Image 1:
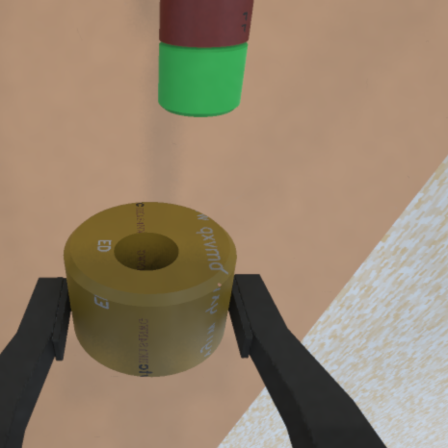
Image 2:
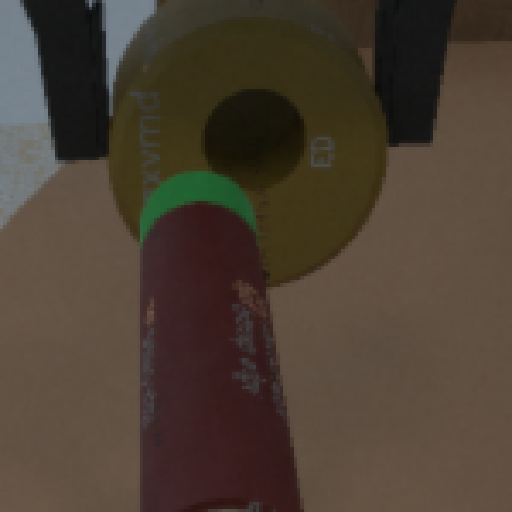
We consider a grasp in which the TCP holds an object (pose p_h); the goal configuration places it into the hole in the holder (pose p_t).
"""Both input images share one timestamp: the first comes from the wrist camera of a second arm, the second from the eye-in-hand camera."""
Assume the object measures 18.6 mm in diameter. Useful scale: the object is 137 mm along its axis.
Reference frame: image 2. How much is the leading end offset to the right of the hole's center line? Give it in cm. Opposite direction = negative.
-1.16
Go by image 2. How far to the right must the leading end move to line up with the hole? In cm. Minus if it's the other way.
1.16
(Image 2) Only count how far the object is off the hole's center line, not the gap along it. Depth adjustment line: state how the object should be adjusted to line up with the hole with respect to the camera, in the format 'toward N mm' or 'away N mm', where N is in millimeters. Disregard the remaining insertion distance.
away 2.7 mm
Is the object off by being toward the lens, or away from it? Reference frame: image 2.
Toward the lens, 2.7 mm.
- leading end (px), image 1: (198, 105)
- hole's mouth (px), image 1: (146, 250)
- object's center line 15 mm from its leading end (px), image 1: (203, 31)
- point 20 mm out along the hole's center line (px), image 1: (146, 189)
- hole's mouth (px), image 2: (254, 140)
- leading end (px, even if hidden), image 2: (197, 225)
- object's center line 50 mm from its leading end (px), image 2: (209, 370)
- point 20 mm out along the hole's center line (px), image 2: (261, 179)
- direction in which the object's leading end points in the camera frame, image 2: [0.00, -0.58, 0.81]
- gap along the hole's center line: 4.22 cm
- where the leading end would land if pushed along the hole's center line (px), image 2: (189, 136)
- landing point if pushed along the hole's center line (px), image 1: (187, 252)
